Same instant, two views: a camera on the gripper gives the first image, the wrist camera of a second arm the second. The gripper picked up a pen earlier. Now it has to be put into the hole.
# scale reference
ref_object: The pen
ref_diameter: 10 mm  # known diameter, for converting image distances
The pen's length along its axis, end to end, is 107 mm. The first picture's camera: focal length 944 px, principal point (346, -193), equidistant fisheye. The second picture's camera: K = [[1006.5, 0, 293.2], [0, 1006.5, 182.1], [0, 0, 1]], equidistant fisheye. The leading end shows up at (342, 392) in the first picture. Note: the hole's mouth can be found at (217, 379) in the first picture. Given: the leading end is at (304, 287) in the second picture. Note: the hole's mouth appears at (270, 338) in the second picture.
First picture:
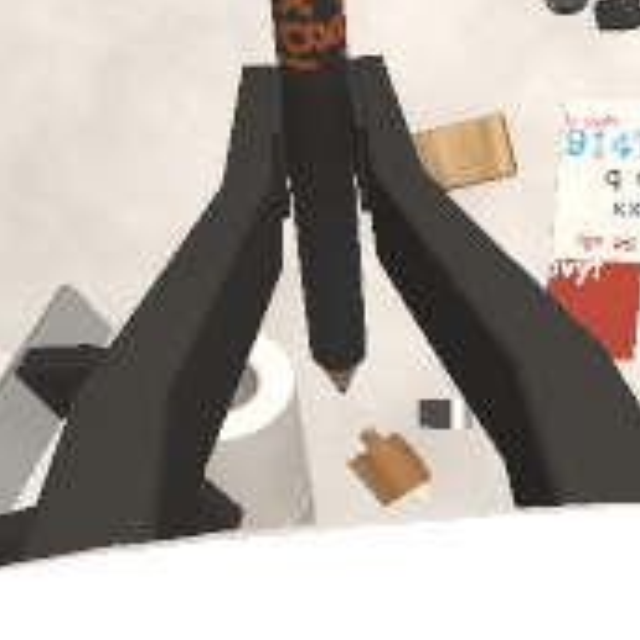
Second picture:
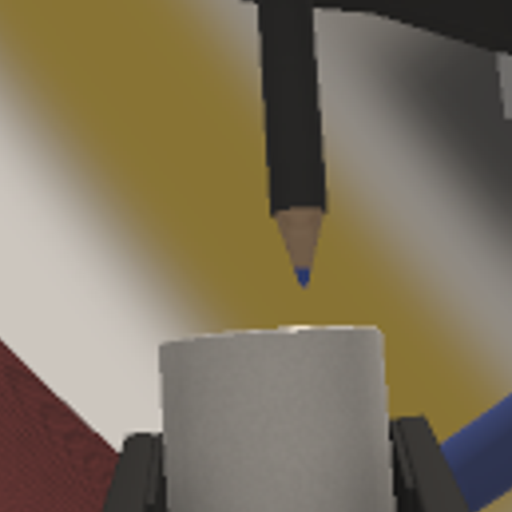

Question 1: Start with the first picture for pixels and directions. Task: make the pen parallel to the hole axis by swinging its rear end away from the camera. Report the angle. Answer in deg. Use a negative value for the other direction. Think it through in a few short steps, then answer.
If it were straight, the pen would be seen about 38° from end-on
It's seen about 38° from end-on
Its rear end leans 38 - 38 = 0°
So: 0
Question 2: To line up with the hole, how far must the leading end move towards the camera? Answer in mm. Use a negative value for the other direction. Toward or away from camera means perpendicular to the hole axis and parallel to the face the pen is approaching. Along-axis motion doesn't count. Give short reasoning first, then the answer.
The first picture: leading end at (342, 392), hole at (217, 379)
The second picture: leading end at (304, 287), hole at (270, 338)
Let g be the gap along the axis, d the offset away from the first picture's camera, and s the offset to the right in the first picture
s ≈ 23.4 mm
In the first picture it looks -7.3 mm out along the axis: 0.64 g + 0.76 d - 0.07 s = -7.3
In the second picture it looks 8.2 mm out along the axis: 1.0 g + 0.03 d - 0.07 s = 8.2
Solving: g = 10.3 mm, d = -16.1 mm
So: -16.1
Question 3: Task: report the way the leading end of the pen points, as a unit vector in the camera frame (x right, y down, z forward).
[0.05, 0.96, 0.28]
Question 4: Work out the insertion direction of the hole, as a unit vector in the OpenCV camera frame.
[0.05, 0.96, 0.28]
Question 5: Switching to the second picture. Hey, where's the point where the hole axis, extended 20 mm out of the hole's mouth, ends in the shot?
(261, 198)
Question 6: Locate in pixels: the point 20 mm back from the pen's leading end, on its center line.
(296, 172)
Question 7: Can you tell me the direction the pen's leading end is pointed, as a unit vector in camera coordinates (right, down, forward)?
[0.07, 0.97, -0.23]
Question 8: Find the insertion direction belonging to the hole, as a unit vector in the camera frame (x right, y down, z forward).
[0.07, 0.97, -0.23]
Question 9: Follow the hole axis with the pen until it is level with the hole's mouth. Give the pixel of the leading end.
(308, 348)
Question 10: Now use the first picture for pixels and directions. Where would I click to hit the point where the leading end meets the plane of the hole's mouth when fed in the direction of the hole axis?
(346, 423)
